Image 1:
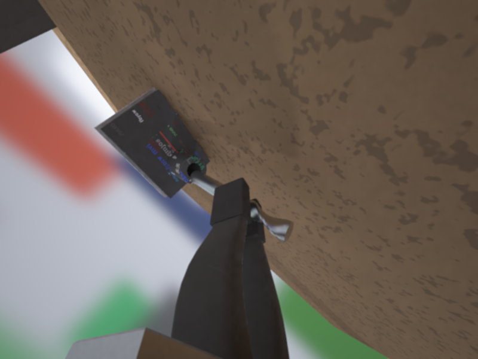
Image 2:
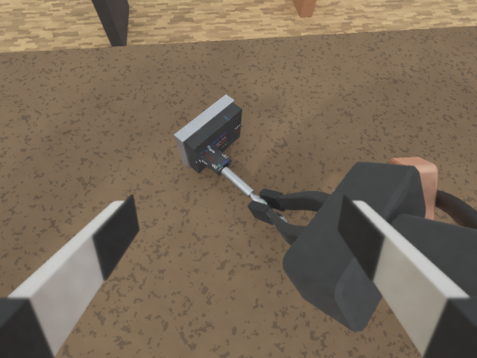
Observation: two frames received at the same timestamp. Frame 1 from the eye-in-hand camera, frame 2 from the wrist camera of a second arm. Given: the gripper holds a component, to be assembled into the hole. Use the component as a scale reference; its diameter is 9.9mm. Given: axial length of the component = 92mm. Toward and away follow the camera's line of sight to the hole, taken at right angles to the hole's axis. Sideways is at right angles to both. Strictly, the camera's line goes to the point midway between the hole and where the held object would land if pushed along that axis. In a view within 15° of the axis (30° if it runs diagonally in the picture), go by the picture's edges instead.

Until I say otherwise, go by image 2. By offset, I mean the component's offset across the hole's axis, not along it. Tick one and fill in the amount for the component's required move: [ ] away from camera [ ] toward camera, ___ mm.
Away from camera, 4 mm
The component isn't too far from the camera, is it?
No, it isn't.
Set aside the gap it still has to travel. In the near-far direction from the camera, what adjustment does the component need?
Move it farther from the camera.
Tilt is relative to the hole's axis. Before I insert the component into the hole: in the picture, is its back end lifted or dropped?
Dropped
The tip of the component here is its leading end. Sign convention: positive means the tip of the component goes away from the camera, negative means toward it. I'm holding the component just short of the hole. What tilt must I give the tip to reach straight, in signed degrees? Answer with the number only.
-3.2
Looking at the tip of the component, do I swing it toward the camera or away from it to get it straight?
Toward
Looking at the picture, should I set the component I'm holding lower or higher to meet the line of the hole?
higher
